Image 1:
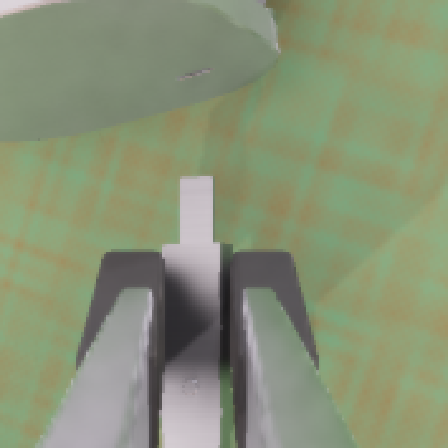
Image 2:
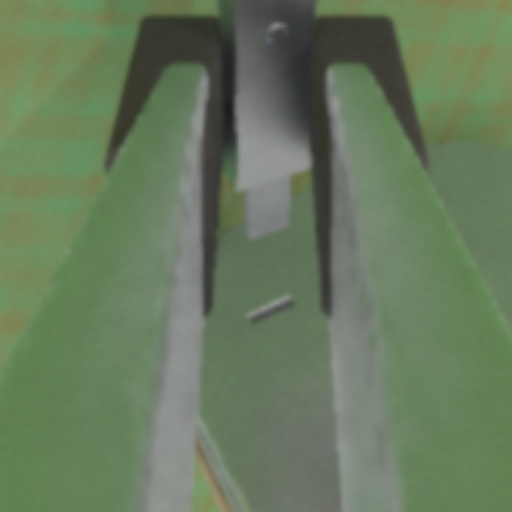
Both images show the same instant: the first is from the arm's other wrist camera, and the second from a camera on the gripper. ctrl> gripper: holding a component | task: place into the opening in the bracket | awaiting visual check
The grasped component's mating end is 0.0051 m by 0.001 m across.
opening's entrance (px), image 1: (193, 74)
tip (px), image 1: (197, 177)
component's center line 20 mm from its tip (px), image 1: (197, 317)
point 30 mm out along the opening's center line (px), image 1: (228, 276)
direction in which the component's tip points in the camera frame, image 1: [0.00, -1.00, 0.06]
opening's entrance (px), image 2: (271, 310)
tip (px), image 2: (267, 230)
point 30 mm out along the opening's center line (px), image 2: (226, 133)
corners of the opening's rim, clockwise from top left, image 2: (248, 315), (289, 296), (294, 304), (253, 323)
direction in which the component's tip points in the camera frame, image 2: [0.00, 0.79, 0.61]
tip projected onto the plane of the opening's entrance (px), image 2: (288, 316)
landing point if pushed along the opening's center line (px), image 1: (179, 73)
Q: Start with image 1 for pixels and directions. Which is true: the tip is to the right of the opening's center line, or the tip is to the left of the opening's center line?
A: left
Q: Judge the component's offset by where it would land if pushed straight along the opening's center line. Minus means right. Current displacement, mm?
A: 2.0 mm
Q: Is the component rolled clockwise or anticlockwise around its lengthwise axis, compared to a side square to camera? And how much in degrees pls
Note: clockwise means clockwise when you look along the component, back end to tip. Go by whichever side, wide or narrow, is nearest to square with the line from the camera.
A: Hard to tell from this view: probably between 1.0° clockwise and 32.0° anticlockwise. A closer look or another angle would help.
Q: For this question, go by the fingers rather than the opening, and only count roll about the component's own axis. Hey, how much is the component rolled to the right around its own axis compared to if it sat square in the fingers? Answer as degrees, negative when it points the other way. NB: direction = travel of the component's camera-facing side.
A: -25.6
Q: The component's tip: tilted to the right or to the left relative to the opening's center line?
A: right
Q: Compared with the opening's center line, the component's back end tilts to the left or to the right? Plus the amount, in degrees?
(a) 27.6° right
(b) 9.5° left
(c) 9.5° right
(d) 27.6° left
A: b
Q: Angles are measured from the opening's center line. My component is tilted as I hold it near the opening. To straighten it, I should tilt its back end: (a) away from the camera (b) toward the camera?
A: b
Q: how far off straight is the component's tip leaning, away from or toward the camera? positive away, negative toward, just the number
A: -3.4°
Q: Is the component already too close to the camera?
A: Yes
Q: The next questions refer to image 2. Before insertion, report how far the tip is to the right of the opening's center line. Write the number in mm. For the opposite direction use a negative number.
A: 1.7
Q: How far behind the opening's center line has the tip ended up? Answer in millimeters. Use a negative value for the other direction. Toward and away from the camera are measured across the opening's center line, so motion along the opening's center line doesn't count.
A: -1.6
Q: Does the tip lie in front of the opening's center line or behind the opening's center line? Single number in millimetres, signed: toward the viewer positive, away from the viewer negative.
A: 1.6
